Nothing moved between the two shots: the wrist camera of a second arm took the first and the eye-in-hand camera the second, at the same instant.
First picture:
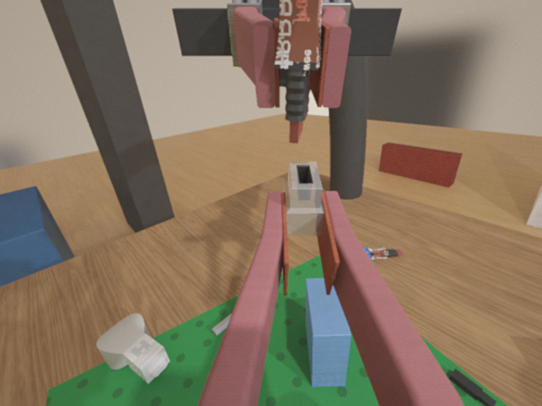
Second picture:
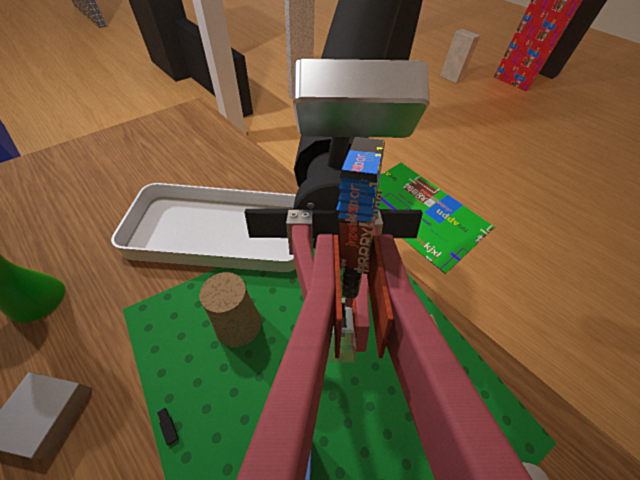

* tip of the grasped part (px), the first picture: (296, 136)
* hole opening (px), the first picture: (304, 173)
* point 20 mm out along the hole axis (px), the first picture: (308, 123)
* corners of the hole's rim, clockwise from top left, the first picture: (297, 165), (308, 165), (312, 183), (299, 183)
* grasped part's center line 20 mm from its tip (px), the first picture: (299, 74)
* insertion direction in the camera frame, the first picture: [0.00, 0.77, 0.63]
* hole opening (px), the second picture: (340, 314)
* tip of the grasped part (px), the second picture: (350, 297)
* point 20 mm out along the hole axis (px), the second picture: (341, 286)
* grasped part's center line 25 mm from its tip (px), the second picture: (354, 253)
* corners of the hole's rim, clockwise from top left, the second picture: (334, 303), (344, 303), (345, 326), (335, 326)
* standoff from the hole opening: 15 mm
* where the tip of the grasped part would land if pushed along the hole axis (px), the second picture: (348, 317)
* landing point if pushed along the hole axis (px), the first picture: (294, 172)

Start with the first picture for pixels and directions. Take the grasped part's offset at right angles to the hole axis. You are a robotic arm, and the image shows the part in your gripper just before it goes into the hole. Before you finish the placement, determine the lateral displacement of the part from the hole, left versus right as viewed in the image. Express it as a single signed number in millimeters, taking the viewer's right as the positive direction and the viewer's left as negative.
-4 mm

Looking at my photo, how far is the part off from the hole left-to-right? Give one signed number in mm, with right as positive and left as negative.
-4 mm

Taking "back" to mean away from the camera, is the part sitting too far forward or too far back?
too far back

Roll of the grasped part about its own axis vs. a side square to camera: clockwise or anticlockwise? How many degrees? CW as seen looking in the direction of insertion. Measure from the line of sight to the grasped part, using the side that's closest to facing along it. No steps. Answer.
clockwise, 9°

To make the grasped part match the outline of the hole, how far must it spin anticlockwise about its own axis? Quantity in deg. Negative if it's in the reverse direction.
14

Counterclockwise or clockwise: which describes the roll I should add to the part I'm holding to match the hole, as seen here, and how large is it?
Counterclockwise, 14°.

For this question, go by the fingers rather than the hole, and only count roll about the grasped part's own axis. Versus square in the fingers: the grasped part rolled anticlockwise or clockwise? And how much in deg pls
clockwise, 14°

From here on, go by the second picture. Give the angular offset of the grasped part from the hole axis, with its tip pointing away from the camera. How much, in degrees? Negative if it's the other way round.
0
